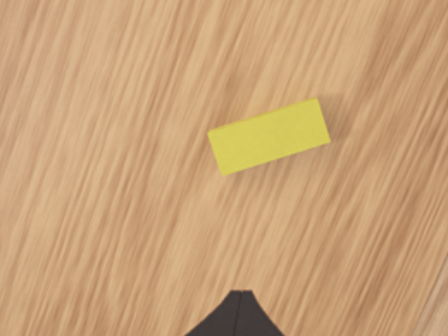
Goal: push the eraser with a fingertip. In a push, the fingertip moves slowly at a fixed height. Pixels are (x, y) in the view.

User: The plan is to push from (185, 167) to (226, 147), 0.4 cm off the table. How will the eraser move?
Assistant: It slides along with almost no turn.
